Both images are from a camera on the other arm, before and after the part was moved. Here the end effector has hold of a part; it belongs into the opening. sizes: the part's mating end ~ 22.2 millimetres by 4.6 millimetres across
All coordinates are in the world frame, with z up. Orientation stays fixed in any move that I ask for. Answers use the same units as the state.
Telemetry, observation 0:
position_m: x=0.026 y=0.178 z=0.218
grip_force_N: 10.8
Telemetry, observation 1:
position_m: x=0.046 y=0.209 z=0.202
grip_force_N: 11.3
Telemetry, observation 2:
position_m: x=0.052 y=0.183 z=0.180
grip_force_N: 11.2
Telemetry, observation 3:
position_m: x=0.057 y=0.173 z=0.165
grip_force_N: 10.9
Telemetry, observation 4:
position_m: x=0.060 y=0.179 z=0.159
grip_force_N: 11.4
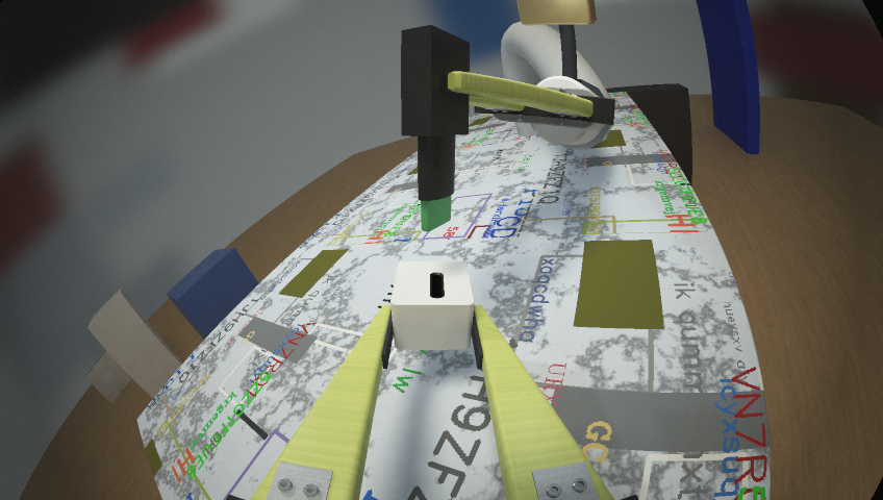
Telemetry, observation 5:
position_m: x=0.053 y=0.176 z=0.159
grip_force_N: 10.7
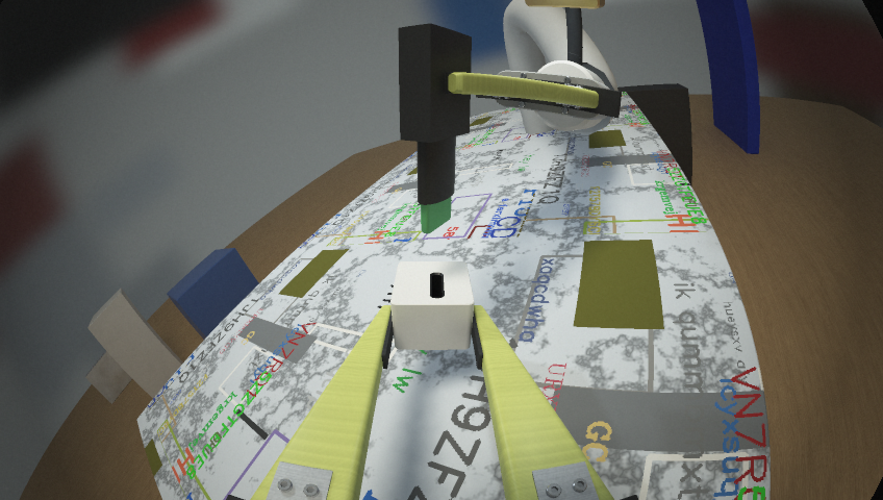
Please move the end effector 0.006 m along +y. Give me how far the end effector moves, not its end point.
x=0.000 y=0.006 z=0.000
